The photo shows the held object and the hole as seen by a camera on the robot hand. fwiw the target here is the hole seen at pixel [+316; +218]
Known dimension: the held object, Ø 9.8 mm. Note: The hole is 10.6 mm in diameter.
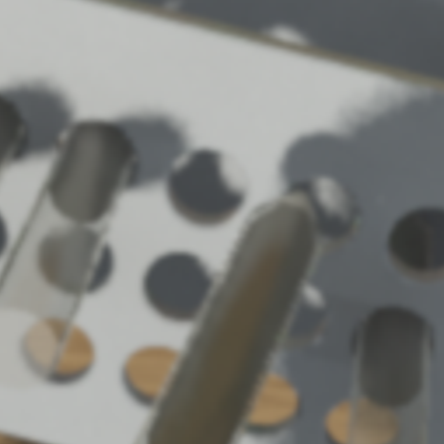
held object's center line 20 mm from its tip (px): (258, 289)
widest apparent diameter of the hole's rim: 82 px
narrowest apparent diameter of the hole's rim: 75 px
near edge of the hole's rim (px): (323, 180)
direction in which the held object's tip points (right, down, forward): [0.31, -0.68, 0.66]
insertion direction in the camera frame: [0.17, -0.63, 0.76]
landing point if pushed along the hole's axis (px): (305, 166)
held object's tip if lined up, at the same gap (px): (311, 253)
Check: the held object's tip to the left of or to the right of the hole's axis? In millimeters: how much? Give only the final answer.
left, 2.5 mm
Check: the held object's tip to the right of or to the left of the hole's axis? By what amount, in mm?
left, 2.5 mm
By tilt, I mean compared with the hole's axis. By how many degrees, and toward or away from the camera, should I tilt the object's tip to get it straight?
7 degrees, away from the camera.
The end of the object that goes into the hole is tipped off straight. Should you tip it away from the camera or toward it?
away
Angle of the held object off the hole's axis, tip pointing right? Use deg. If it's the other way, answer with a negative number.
8
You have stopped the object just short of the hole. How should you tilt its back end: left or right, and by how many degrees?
Right, 8°
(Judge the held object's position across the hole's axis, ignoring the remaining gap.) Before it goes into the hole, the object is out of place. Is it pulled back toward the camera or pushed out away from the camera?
Pulled back
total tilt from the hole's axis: 11 degrees
